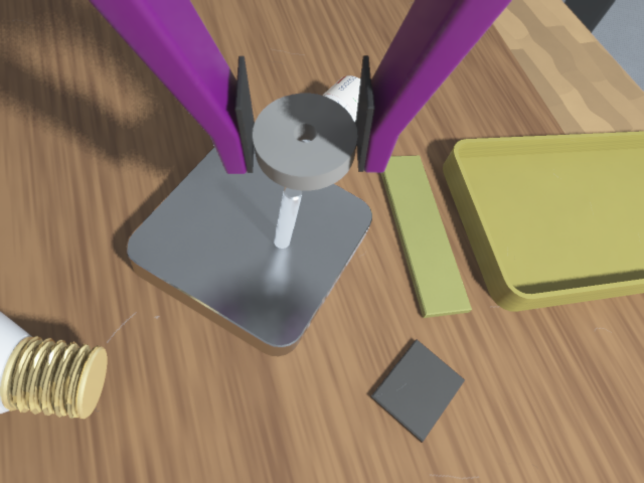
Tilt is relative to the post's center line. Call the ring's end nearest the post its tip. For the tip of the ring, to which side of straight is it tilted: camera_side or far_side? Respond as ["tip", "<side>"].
["tip", "far_side"]
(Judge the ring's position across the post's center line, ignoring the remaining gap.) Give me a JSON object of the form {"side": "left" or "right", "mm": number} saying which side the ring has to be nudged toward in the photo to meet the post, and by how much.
{"side": "left", "mm": 1.0}
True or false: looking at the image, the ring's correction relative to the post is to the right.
False
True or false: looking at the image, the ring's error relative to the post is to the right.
True
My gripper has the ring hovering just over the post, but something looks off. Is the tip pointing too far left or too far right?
Too far right.
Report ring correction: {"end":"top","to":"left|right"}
{"end":"top","to":"right"}
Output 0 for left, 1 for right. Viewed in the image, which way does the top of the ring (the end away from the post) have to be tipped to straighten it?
1
